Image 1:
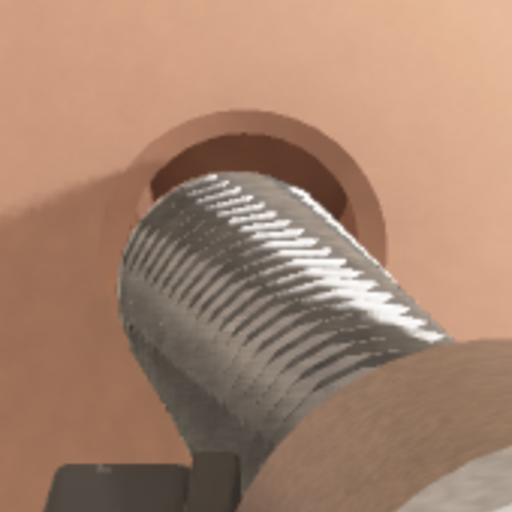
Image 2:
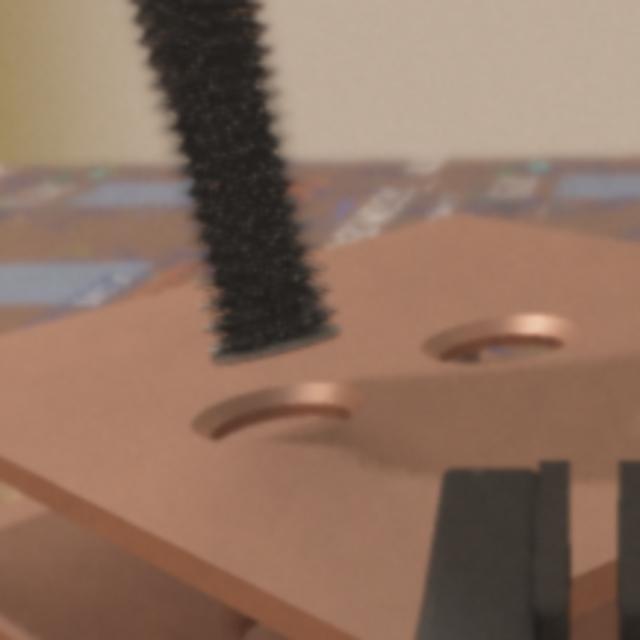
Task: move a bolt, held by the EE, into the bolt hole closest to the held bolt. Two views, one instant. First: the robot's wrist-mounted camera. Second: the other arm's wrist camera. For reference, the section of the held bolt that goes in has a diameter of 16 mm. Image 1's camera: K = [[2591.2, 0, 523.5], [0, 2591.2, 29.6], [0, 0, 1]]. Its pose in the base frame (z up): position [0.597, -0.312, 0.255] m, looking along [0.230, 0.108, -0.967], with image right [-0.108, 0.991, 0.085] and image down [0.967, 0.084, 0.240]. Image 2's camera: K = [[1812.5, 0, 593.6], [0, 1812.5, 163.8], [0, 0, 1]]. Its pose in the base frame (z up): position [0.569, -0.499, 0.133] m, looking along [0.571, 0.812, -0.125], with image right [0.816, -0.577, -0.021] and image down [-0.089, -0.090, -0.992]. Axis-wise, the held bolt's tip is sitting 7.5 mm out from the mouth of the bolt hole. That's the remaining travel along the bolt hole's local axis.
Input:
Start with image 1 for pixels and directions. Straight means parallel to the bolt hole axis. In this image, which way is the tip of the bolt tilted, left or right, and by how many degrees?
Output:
Left, 12 degrees
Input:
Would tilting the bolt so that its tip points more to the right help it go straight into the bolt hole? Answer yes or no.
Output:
yes
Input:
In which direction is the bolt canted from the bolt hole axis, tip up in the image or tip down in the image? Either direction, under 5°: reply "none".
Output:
none
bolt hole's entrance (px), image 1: (244, 250)
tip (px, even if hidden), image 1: (228, 280)
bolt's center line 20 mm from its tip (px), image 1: (288, 357)
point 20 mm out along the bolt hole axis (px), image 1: (237, 320)
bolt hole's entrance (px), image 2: (279, 411)
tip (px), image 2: (277, 350)
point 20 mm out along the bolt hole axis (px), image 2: (256, 244)
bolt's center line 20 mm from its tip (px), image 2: (237, 180)
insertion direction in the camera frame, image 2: [0.10, 0.98, 0.19]
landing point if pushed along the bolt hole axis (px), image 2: (286, 412)
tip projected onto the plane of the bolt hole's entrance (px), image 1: (231, 255)
